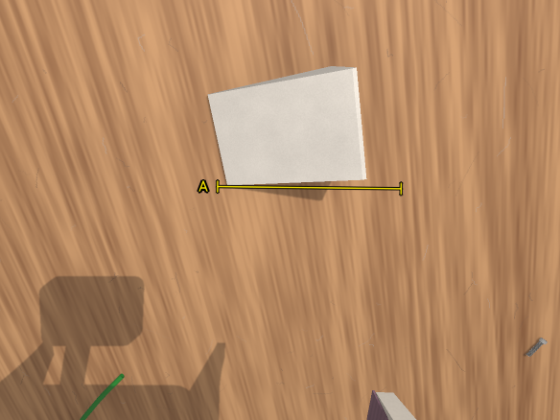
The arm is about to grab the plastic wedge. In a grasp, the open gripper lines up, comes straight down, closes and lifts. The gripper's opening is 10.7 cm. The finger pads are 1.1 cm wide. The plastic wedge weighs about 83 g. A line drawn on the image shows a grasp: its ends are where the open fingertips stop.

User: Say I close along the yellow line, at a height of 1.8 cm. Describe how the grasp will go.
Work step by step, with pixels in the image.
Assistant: Open fingertips: (217, 186) and (401, 188)
Way in: clear.
The fingers overlap it by 0.7 cm from their tips.
They meet a corner or a slope.
That's too steep for friction to hold.
Answer: It slips out as the fingers close.
